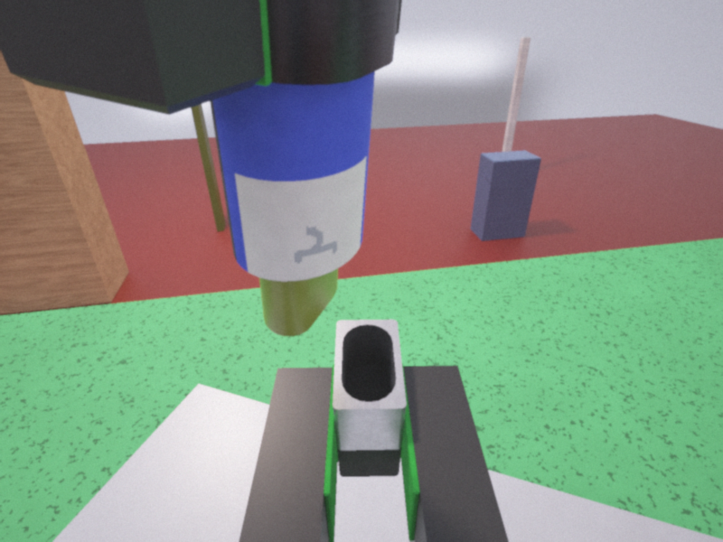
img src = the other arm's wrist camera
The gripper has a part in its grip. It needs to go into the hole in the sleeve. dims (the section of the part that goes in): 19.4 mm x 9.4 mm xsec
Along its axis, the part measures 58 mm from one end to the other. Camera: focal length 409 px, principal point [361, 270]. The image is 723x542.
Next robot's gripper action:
Tilt the part's tail end 4.3 degrees left, pivoting on its leading end. Twist it 23.7 degrees counterclockwise, as seen from its tail end. Shift the part 0.0131 m right. Then slide it straight in.

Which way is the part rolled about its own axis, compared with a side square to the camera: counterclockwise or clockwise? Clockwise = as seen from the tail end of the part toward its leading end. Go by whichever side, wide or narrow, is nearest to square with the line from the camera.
Clockwise

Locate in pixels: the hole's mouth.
[368, 359]

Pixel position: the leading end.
[302, 304]

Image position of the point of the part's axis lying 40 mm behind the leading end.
[295, 92]

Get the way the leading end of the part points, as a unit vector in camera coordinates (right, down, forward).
[-0.06, 0.79, 0.61]

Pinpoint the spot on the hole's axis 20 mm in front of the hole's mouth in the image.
[368, 295]

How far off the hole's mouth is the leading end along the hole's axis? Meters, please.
0.0187 m

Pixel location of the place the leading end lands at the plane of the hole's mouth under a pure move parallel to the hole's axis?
[311, 363]
